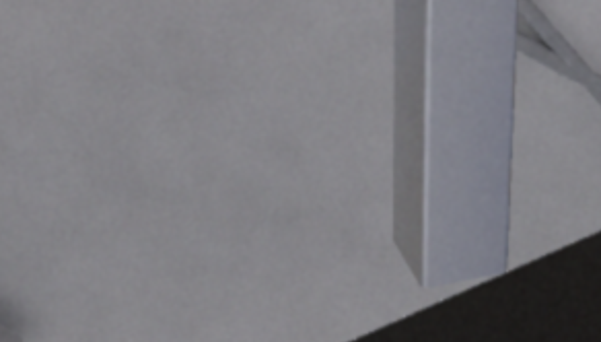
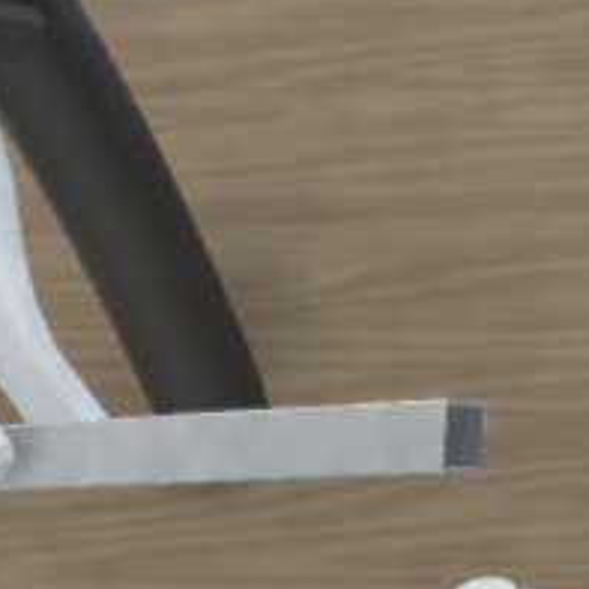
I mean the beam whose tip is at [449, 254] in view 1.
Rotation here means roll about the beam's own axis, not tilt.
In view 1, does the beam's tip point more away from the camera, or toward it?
away
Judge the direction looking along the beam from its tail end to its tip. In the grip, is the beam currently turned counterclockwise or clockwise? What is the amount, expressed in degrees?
17° counterclockwise
